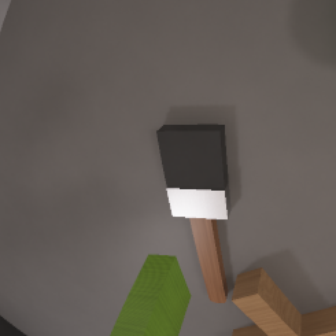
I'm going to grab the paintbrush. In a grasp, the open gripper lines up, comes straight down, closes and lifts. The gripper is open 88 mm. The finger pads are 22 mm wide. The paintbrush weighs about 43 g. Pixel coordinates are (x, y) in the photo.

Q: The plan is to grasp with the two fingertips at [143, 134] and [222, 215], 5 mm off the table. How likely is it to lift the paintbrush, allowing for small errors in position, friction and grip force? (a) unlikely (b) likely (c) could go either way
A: a
